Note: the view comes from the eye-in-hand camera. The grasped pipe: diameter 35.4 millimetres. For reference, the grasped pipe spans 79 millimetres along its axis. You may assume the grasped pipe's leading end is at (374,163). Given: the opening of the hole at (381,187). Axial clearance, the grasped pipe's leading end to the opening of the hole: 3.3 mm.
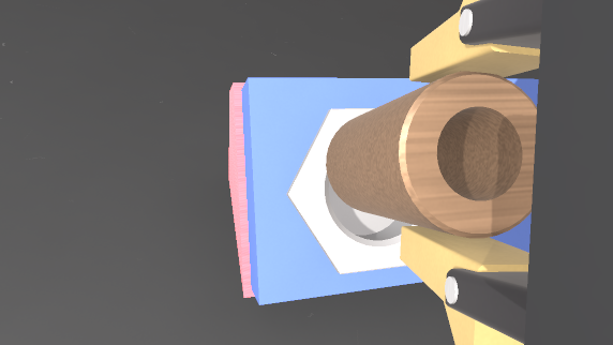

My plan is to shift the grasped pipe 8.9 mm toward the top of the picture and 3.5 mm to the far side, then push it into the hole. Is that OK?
Not yet. That move goes the wrong way. Swing the grasped pipe's back end 3° to the far side, pivoting on its tip. Move the grasped pipe 8.9 mm toward the bottom of the picture and 3.5 mm to the far side. Then guide it straight in.
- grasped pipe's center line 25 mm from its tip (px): (397,161)
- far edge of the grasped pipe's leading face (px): (421,163)
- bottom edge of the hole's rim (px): (381,240)
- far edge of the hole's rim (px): (429,187)
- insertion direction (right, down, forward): [-0.34, 0.05, 0.94]
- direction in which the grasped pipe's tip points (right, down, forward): [-0.28, 0.05, 0.96]
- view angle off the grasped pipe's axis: 16°
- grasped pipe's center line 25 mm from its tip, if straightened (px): (401,161)
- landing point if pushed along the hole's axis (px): (371,163)
